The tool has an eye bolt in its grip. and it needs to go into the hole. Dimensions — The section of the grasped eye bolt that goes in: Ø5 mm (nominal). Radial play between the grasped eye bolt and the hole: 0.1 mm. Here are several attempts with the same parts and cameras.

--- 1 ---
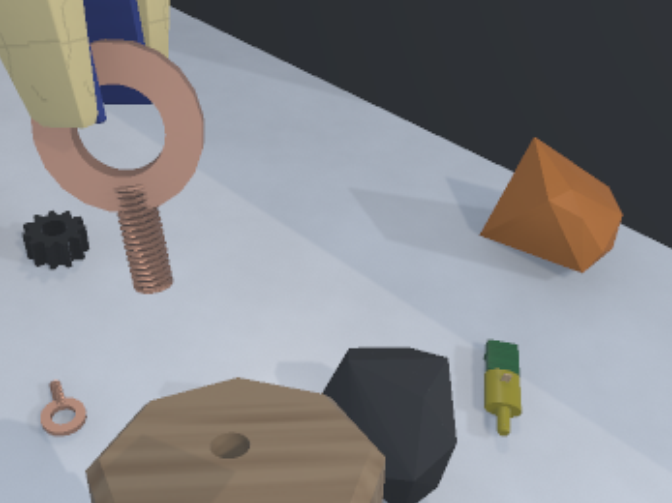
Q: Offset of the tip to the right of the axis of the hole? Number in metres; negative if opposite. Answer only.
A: -0.0077
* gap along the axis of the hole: 0.0207 m

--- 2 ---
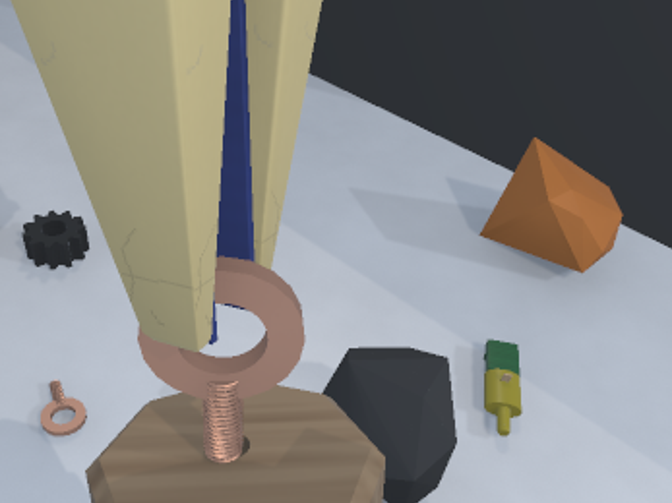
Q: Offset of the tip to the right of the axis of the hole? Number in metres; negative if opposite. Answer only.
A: -0.0009
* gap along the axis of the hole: 0.0005 m

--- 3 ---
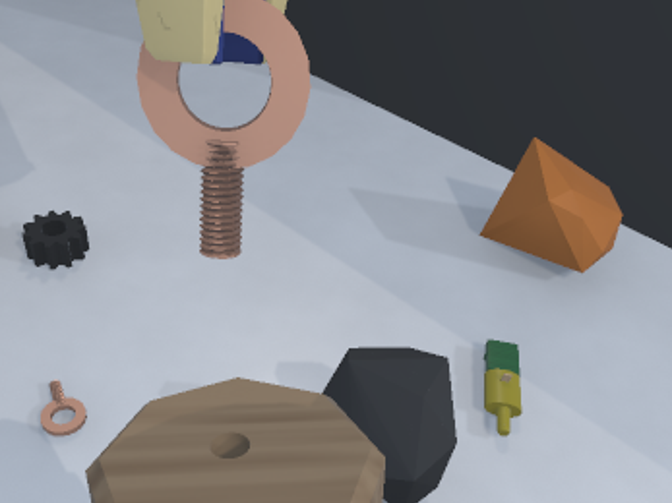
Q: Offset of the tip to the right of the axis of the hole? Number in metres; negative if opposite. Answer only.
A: 0.0003
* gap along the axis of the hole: 0.0255 m

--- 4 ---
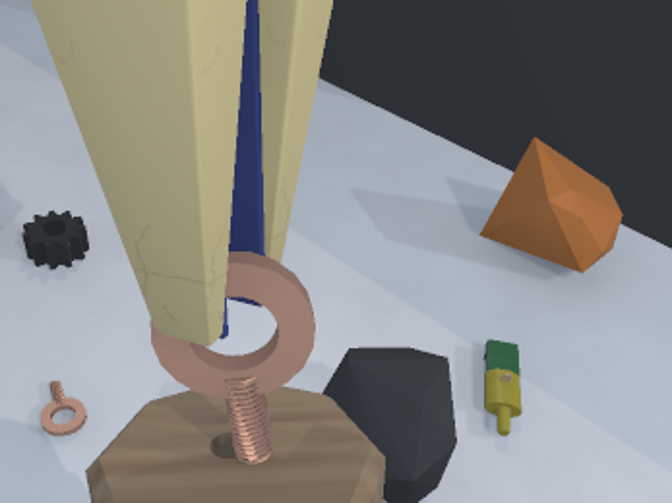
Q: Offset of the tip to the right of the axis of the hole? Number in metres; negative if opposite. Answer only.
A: 0.0031
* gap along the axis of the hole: 0.0004 m

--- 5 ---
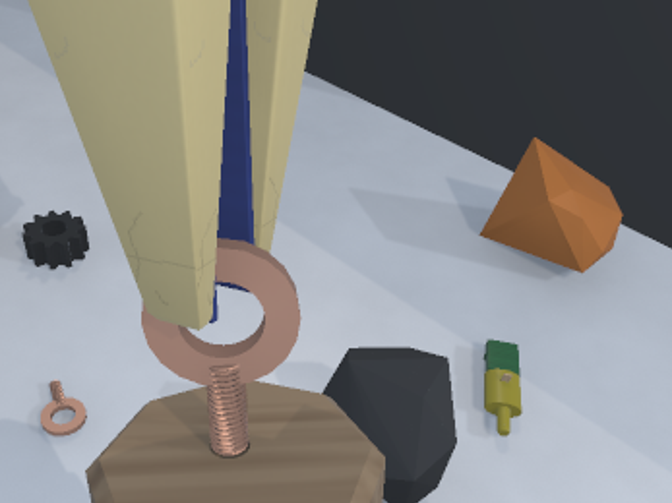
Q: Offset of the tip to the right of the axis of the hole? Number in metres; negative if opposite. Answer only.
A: 0.0000
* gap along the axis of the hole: 0.0001 m

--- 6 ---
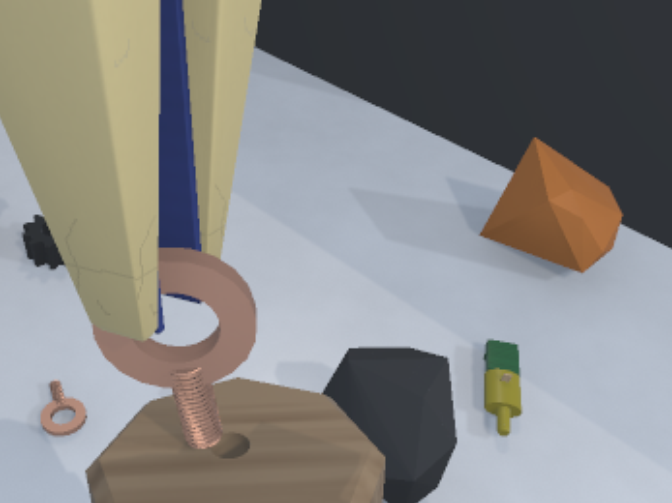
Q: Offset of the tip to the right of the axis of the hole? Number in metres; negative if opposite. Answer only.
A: -0.0032
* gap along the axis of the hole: 0.0010 m

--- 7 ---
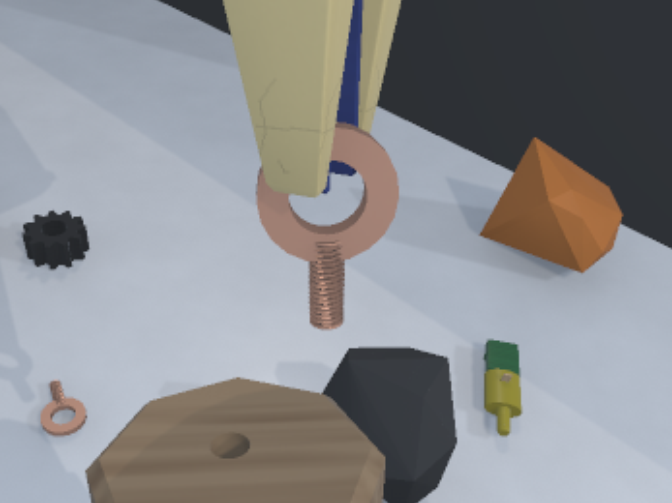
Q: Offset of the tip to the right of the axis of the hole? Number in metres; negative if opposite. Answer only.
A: 0.0134
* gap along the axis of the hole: 0.0097 m
